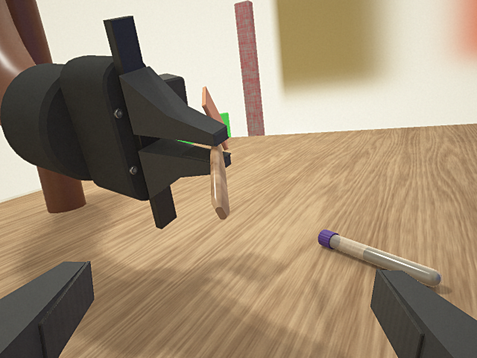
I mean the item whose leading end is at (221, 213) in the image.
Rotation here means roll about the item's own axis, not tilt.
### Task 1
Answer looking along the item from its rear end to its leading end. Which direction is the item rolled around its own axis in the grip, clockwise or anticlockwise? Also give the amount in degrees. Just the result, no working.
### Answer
18° clockwise
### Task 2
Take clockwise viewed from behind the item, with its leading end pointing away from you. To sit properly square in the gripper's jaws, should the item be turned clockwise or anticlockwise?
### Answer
Anticlockwise
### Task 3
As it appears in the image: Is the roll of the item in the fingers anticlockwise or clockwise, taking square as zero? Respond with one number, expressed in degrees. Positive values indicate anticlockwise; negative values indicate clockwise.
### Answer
+18
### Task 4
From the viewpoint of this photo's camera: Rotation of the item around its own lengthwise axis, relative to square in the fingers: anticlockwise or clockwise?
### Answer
Anticlockwise
